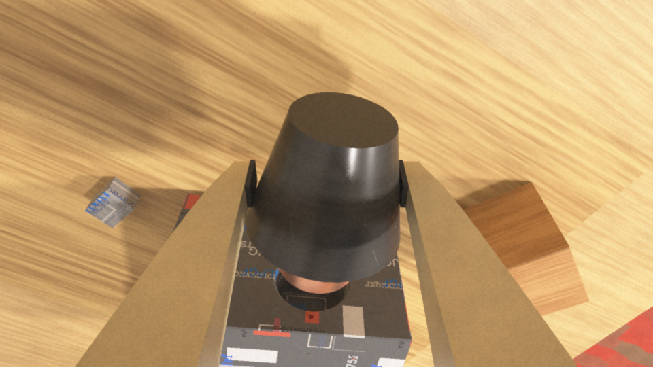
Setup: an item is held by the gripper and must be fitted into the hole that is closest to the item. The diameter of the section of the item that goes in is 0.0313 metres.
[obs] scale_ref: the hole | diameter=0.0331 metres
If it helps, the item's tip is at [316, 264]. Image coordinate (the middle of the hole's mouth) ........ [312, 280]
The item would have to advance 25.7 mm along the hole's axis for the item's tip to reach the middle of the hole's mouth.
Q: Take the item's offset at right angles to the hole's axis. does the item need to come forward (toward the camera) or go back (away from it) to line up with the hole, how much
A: back, 14 mm
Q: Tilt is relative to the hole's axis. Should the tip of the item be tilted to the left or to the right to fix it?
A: The tip should be tilted to the right.
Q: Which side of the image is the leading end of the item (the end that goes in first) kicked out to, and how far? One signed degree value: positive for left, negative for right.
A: 2°
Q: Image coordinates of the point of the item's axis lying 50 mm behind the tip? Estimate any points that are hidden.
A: [335, 162]
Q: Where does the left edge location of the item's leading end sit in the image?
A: [279, 258]
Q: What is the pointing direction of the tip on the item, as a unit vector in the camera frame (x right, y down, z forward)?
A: [-0.14, 0.79, 0.59]
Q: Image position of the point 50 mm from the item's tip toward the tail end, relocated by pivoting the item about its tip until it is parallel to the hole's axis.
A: [331, 162]
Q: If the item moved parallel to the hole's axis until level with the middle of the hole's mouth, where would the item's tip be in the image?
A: [309, 305]
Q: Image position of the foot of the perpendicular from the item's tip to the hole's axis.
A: [318, 239]
